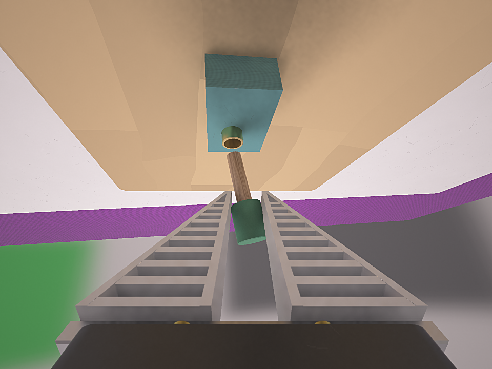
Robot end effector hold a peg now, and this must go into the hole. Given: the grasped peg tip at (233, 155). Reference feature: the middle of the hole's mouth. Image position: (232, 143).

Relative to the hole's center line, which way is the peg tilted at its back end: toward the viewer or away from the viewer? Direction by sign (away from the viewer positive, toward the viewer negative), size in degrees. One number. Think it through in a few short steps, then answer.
If it were straight, the peg would be seen about 60° from end-on
It's seen about 59° from end-on
Its back end leans 60 - 59 = 1° toward the viewer, so its tip points away from the viewer
Final answer: -1
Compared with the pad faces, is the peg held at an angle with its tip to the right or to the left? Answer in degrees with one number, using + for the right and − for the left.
-13
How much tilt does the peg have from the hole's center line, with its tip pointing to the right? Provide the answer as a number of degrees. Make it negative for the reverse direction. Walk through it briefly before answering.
Tip at (233, 155)
50 mm back along its center line: (248, 217)
If it were straight, that would be at (238, 219)
The difference has a component of 10.2 px to the right
At about 1.47 px/mm, that's 10.2 / 1.47 = 6.9 mm
Its back end leans asin(6.9 / 50) = 8° that way, so its tip points to the left
Final answer: -8
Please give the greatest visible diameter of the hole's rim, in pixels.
17 px
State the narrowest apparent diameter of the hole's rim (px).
10 px
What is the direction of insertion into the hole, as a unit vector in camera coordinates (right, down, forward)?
[-0.08, -0.92, 0.38]
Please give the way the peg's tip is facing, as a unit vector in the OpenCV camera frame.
[-0.22, -0.90, 0.38]
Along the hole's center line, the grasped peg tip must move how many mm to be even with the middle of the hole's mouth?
12.7 mm
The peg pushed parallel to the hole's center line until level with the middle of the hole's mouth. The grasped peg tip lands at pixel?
(232, 141)
